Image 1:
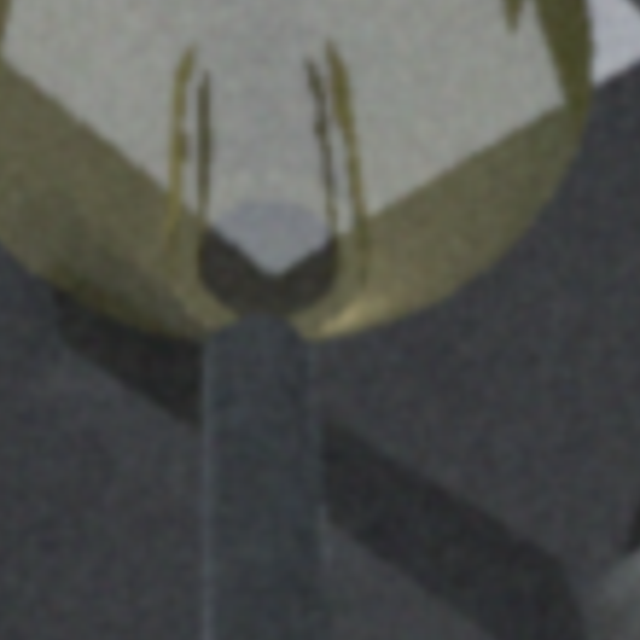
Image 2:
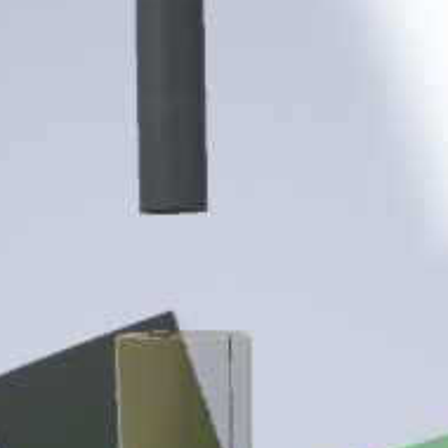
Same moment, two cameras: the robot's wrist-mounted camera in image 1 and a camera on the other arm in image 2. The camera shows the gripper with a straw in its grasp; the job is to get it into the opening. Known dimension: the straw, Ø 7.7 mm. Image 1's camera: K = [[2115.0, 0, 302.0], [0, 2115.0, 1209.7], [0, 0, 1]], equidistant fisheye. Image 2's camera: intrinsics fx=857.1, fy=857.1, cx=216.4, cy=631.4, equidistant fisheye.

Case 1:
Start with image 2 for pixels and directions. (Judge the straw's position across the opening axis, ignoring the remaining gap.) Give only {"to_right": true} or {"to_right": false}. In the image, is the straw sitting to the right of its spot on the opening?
{"to_right": false}
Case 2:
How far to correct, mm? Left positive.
-1 mm
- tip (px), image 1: (258, 360)
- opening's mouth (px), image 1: (268, 261)
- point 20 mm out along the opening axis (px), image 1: (274, 402)
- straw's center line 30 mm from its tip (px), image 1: (268, 628)
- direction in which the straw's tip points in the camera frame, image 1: [-0.03, -0.83, 0.56]
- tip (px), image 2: (173, 211)
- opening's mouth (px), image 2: (182, 333)
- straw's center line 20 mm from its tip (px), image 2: (170, 45)
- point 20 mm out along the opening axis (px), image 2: (179, 161)
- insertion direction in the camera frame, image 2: [0.01, 0.92, 0.39]
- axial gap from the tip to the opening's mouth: 14 mm
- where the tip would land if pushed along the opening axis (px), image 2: (176, 333)
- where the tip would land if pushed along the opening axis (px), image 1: (255, 262)
